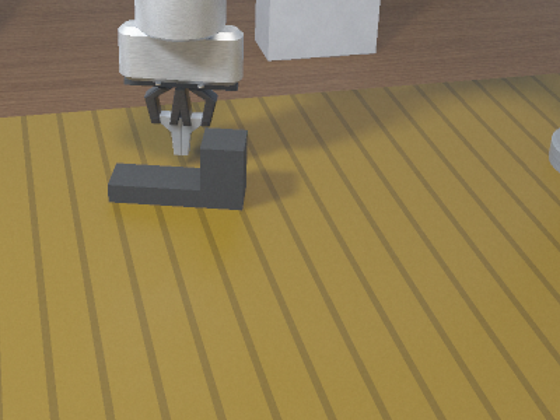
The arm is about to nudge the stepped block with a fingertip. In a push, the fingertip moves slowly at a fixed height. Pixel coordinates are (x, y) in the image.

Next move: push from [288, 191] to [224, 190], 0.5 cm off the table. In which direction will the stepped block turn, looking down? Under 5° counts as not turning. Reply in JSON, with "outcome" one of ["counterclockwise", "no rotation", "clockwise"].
{"outcome": "no rotation"}
